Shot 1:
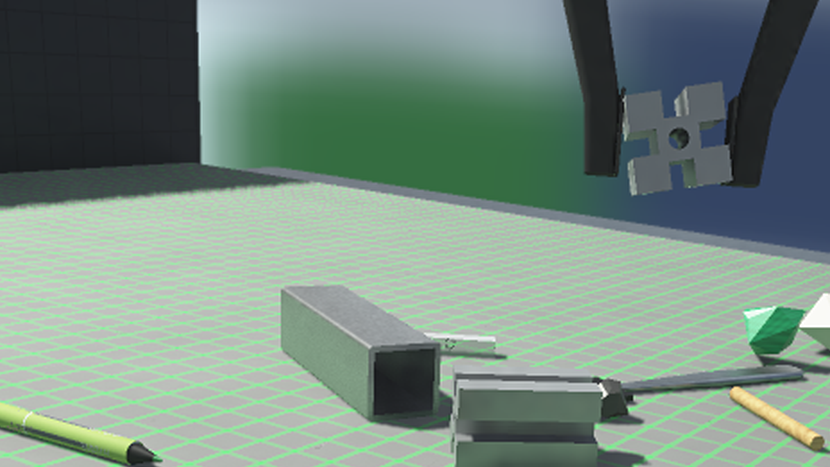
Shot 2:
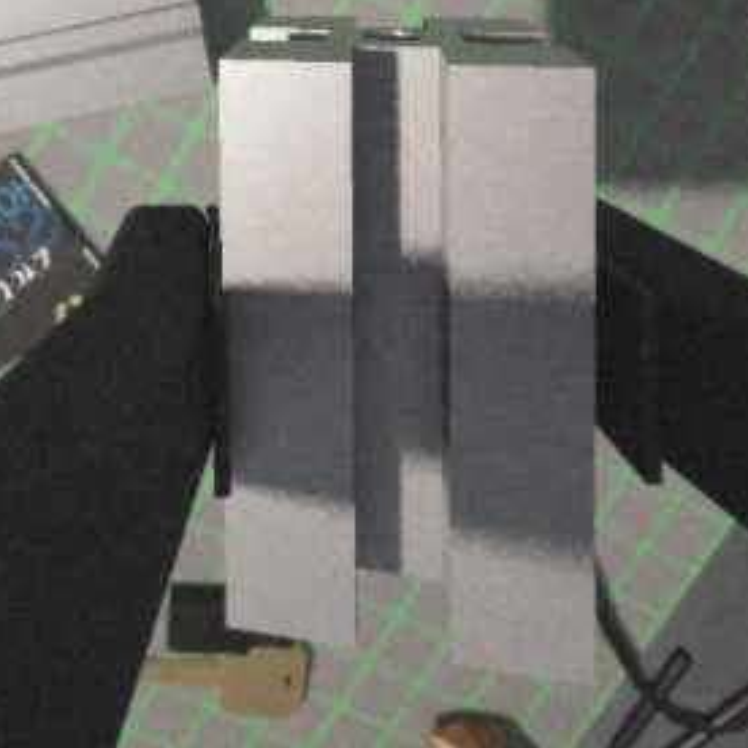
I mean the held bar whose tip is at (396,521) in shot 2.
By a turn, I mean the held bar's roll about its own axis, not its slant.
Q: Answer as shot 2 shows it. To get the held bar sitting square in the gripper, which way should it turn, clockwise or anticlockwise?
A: anticlockwise
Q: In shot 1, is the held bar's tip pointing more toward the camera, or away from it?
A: toward
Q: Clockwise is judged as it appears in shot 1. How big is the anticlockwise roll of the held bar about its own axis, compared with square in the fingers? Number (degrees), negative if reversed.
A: +12
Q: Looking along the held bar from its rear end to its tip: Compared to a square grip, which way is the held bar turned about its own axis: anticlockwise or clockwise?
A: clockwise
